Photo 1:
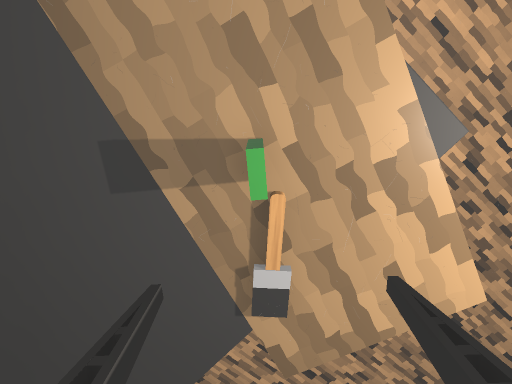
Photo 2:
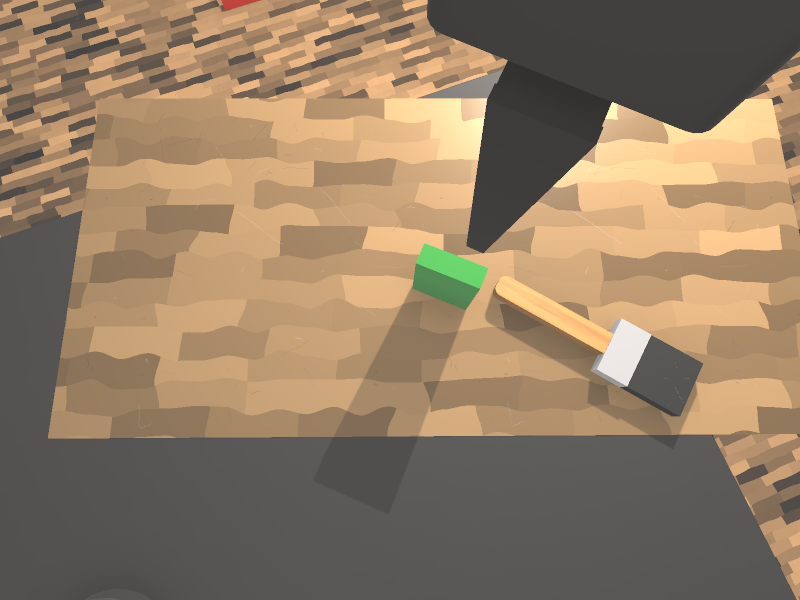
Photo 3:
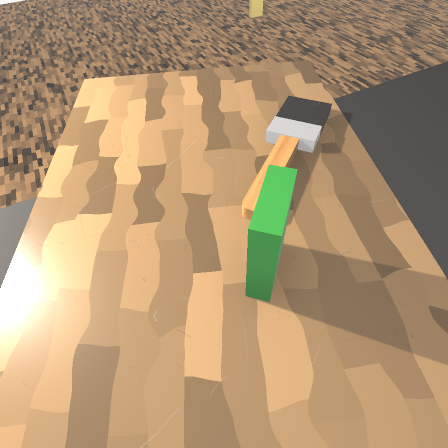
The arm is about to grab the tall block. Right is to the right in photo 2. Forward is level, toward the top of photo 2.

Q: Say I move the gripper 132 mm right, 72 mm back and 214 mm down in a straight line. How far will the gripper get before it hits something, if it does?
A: All the way
